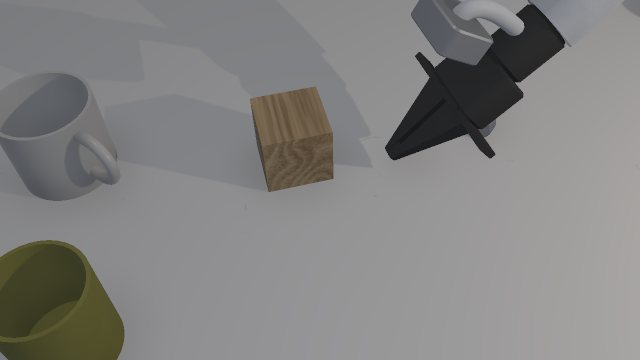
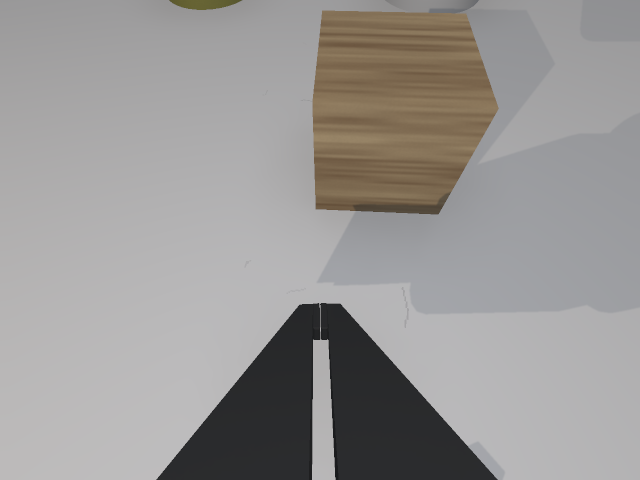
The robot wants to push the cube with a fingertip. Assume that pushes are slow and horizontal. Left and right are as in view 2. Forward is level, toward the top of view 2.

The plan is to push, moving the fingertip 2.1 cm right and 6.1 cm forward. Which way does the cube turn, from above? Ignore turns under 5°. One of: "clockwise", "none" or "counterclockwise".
none

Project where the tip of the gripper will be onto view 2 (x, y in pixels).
[365, 179]

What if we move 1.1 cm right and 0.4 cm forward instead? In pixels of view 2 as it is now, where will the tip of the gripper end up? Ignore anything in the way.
[349, 298]
